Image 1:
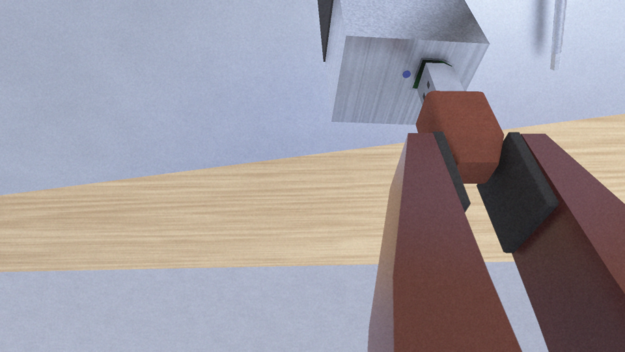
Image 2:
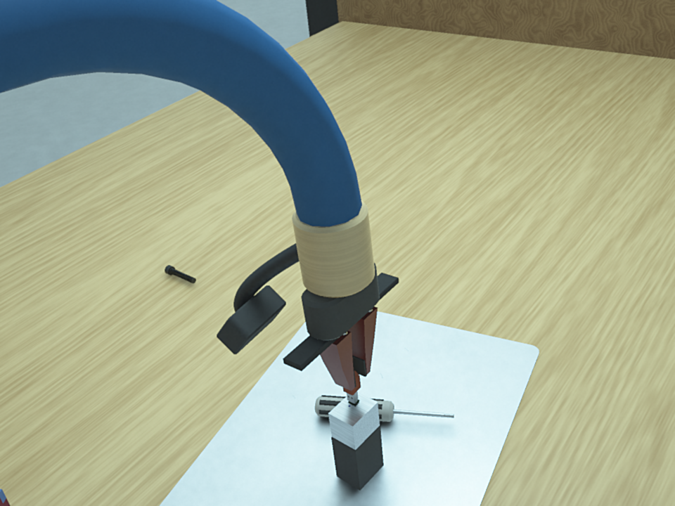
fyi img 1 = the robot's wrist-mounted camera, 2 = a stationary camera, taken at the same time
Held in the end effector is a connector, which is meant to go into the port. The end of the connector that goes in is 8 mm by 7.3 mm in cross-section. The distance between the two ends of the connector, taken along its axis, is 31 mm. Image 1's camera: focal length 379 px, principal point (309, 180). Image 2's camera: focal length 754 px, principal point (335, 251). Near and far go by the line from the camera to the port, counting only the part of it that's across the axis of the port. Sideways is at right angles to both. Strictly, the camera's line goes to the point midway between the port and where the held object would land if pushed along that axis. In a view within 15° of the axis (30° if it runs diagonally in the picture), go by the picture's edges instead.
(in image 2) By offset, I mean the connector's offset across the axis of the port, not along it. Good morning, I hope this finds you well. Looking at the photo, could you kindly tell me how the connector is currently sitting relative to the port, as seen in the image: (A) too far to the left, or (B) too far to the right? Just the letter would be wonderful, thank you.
A
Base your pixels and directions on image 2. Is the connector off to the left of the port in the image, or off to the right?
It's off to the left.
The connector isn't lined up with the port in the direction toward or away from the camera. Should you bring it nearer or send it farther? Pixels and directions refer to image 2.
Nearer
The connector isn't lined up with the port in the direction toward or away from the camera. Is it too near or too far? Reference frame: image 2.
Too far
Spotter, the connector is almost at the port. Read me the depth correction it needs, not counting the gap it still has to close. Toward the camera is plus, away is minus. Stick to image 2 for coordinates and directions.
+1 mm
